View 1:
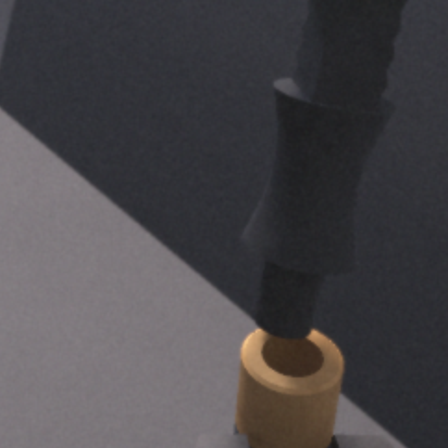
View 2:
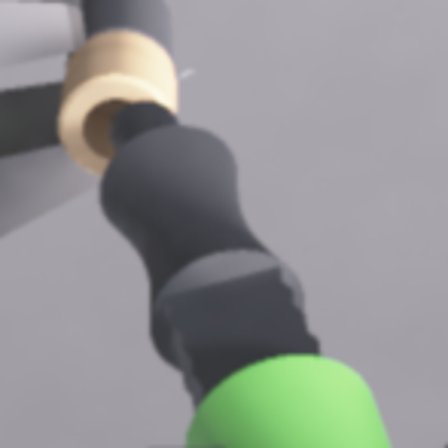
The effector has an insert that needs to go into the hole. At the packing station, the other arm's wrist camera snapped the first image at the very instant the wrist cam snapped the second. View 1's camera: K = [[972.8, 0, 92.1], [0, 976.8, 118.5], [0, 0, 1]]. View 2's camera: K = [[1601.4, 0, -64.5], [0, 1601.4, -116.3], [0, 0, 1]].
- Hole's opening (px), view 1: [292, 355]
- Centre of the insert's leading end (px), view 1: [281, 325]
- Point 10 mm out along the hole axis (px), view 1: [301, 279]
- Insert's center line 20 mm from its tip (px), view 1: [322, 147]
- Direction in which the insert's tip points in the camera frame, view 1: [-0.15, 0.95, 0.27]
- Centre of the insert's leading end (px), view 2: [142, 127]
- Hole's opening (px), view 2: [117, 129]
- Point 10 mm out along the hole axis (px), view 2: [114, 184]
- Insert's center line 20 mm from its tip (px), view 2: [206, 268]
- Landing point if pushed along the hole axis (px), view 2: [142, 117]
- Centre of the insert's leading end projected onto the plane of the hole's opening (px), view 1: [280, 338]
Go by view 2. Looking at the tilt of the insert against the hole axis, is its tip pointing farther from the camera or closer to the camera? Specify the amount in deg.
6.2° closer
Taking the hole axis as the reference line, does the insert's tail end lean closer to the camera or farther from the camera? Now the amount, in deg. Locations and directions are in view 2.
6.2° farther
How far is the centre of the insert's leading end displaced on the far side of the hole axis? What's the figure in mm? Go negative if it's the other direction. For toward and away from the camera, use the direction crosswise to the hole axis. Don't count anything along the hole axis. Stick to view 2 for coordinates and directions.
-1.4
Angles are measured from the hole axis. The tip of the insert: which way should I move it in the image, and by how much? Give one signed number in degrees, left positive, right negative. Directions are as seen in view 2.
-14.9°
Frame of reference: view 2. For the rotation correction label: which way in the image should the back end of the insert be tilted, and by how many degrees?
Left, 14.9°
